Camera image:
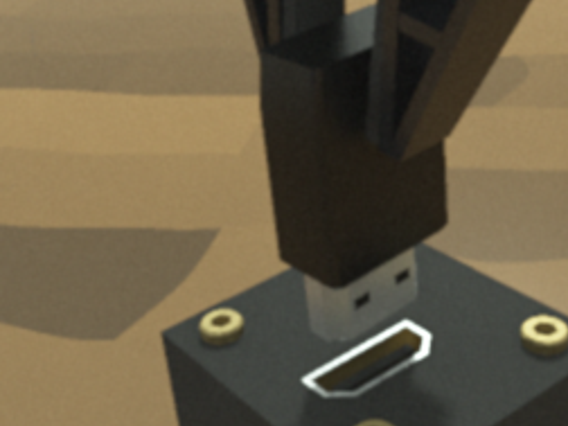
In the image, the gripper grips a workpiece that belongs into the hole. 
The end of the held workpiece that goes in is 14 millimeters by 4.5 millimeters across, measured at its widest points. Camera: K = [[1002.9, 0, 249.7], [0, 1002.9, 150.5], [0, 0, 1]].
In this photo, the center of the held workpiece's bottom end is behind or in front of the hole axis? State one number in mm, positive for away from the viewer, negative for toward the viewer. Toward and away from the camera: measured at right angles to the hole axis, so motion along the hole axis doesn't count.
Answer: 3.2
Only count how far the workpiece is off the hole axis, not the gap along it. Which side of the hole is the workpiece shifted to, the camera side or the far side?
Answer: The far side, 3.2 mm.
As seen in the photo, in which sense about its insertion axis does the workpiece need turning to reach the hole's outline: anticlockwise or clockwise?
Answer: clockwise
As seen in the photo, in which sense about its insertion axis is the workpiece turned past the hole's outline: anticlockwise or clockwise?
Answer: anticlockwise
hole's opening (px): (373, 361)
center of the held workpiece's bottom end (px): (370, 312)
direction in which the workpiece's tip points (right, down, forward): [0.12, 0.89, 0.44]
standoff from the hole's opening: 4.4 mm
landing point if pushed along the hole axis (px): (373, 344)
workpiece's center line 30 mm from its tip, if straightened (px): (350, 62)
